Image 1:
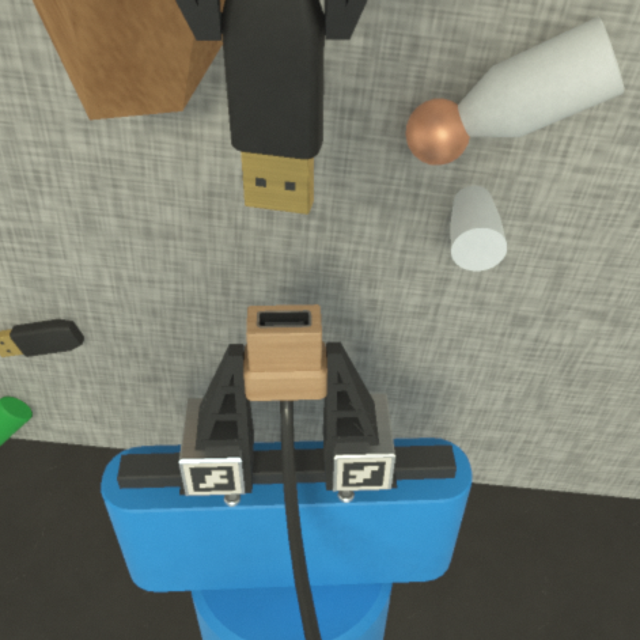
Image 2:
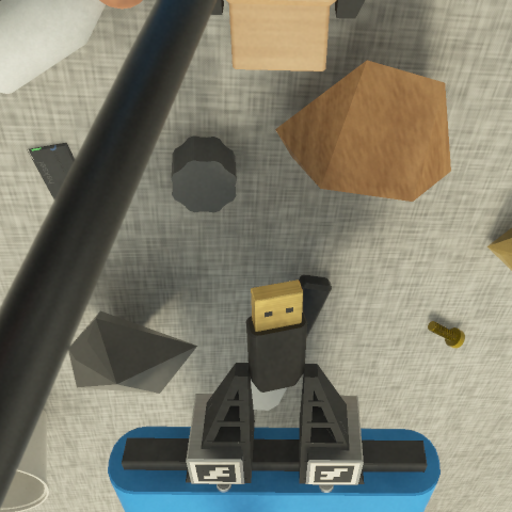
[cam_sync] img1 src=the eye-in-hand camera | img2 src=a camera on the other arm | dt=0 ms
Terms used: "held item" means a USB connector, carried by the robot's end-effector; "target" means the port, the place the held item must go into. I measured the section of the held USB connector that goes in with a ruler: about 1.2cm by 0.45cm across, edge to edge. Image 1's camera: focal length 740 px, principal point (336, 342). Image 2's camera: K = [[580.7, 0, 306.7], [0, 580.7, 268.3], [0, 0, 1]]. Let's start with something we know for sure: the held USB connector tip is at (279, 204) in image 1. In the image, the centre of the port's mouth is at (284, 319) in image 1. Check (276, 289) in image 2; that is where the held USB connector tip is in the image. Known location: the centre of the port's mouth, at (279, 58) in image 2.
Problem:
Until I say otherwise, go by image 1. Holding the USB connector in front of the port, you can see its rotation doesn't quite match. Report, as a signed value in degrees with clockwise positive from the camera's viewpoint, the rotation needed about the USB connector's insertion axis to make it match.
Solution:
-14 degrees
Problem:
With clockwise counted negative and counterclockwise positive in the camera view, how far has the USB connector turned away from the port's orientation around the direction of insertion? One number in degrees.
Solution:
-14°
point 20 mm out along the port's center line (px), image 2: (278, 141)
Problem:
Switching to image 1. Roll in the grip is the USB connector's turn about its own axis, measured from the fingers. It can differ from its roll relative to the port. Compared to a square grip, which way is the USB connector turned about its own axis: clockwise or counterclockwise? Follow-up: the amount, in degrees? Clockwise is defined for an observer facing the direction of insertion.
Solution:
clockwise, 15 degrees
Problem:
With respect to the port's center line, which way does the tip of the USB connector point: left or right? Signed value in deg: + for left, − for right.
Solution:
0
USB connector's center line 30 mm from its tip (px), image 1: (273, 41)
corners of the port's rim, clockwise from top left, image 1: (259, 312), (308, 312), (309, 325), (259, 326)
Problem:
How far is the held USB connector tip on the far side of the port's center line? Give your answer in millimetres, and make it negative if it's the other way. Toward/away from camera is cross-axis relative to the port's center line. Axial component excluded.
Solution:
-21
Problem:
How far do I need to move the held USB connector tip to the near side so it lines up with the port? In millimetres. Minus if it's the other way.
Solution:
-21
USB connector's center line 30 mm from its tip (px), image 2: (276, 362)
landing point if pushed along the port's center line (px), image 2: (277, 112)
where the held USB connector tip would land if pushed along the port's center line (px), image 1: (285, 380)
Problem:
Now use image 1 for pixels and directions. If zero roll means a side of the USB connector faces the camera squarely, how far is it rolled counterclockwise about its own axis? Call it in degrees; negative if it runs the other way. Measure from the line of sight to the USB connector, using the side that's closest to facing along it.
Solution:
-15
